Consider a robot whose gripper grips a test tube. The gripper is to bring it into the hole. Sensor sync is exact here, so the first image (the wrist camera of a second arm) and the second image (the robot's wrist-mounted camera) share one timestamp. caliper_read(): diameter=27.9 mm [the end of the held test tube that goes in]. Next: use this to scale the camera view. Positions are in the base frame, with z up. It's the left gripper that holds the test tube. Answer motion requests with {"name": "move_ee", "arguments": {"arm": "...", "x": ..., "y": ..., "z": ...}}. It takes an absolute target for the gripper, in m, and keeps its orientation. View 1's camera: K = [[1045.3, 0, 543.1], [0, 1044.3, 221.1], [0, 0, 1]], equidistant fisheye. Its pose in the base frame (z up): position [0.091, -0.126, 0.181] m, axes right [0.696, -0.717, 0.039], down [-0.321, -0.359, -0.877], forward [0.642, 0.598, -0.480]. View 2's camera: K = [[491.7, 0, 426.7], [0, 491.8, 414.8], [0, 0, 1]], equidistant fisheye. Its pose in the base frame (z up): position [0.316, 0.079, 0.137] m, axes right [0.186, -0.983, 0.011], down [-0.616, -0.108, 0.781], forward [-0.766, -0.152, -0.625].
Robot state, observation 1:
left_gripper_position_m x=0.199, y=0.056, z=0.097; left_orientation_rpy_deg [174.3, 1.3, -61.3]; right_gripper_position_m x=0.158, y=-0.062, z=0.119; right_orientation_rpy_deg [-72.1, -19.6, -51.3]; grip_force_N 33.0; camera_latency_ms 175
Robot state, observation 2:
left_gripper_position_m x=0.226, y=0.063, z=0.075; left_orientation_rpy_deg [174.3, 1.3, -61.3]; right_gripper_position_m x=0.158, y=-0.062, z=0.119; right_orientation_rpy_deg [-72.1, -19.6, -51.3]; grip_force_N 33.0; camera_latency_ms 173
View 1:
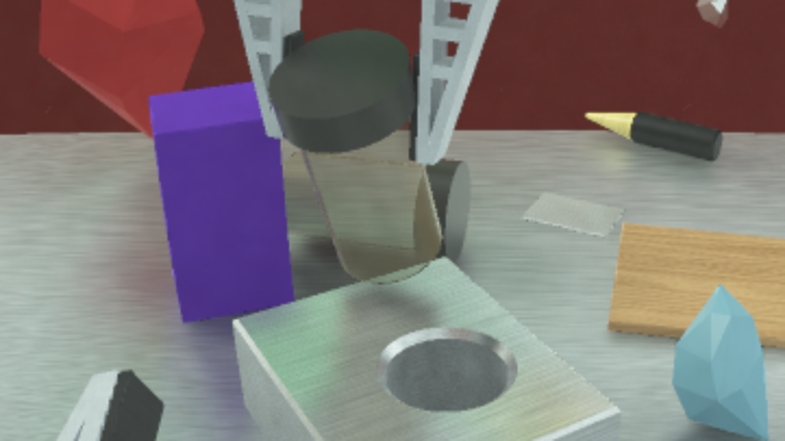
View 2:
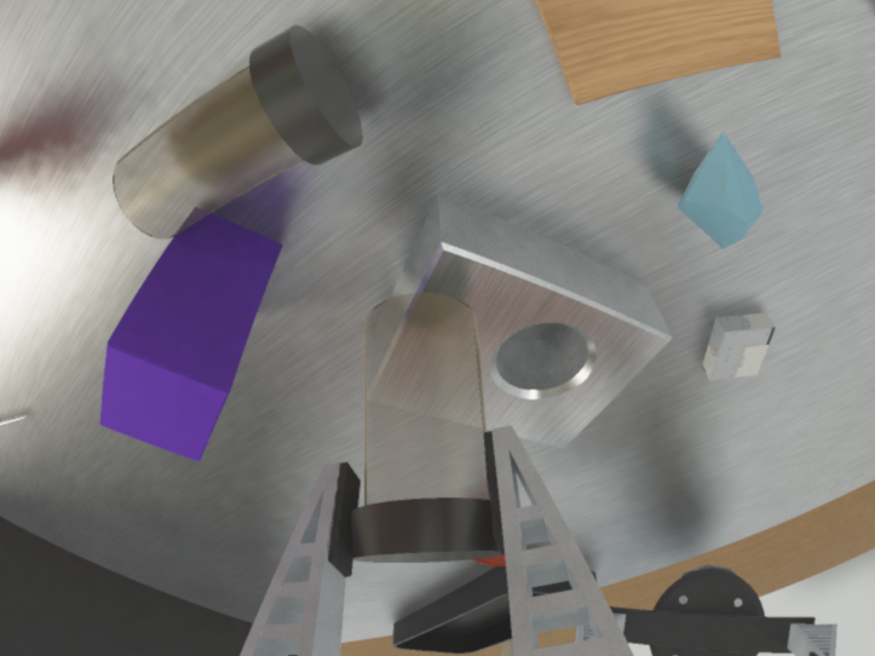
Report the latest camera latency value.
173 ms

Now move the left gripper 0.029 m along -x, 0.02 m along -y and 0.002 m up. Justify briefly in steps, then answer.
Now at x=0.226, y=0.063, z=0.075
Move by x=-0.029, y=-0.020, z=0.002
x: 0.226 - 0.029 = 0.197
y: 0.063 - 0.020 = 0.043
z: 0.075 + 0.002 = 0.077
So: {"name": "move_ee", "arguments": {"arm": "left", "x": 0.197, "y": 0.043, "z": 0.077}}
